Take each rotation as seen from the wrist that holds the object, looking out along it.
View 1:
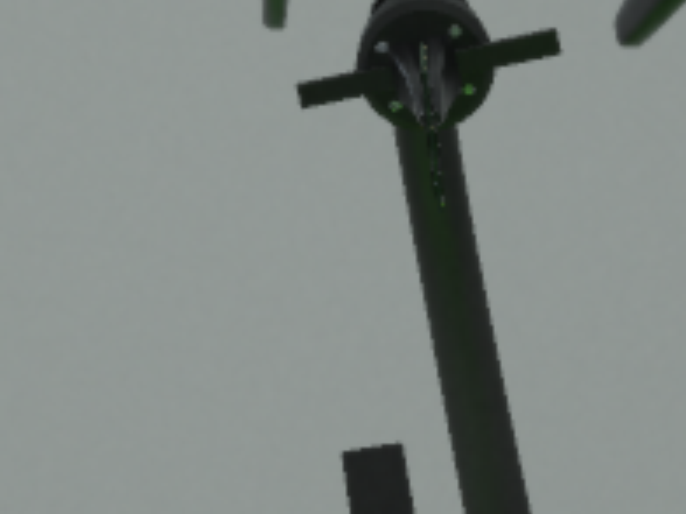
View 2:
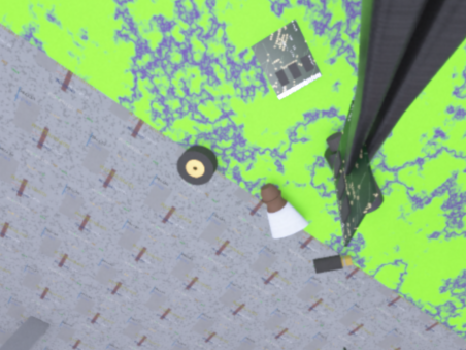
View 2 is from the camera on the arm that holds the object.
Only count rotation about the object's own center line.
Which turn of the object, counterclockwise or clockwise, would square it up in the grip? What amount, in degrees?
clockwise, 5.7 deg
